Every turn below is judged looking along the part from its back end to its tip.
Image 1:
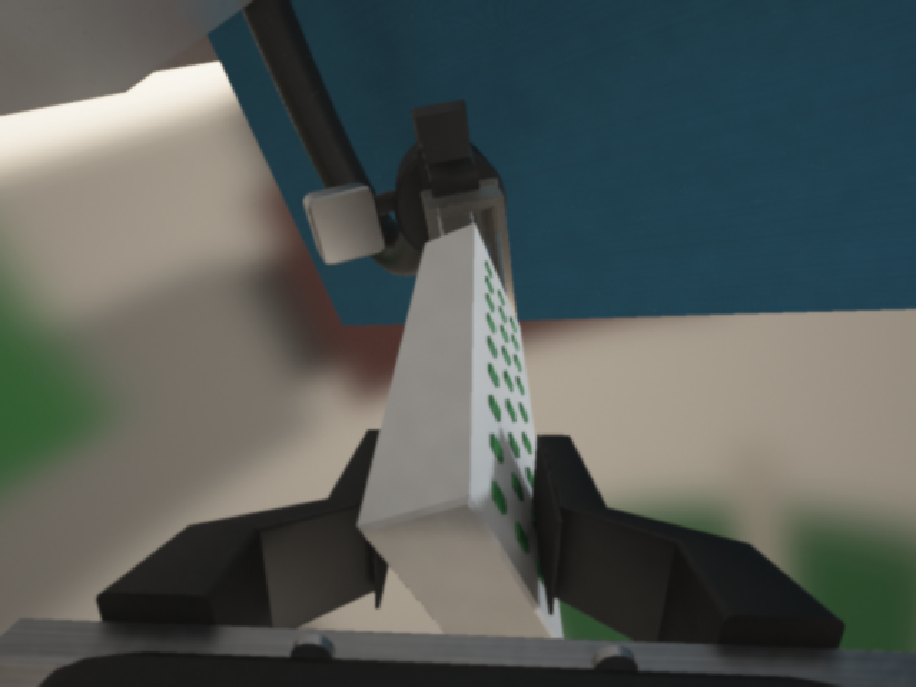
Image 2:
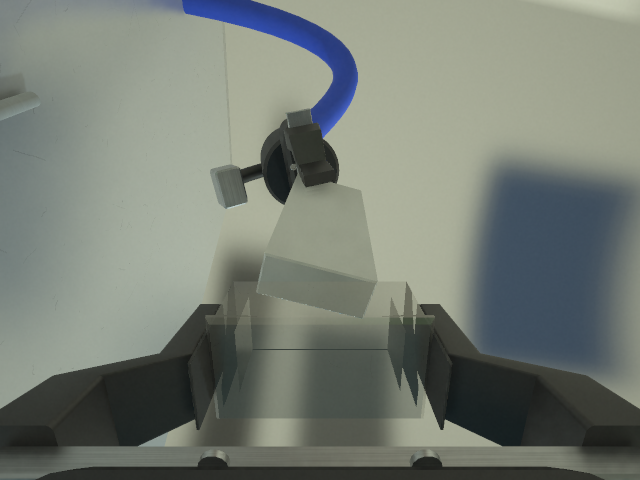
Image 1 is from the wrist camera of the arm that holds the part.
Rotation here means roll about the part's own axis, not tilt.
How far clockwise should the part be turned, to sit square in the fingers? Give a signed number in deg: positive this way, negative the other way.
24
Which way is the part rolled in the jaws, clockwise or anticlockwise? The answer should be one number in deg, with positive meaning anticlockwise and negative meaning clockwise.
24
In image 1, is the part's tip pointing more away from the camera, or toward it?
Away
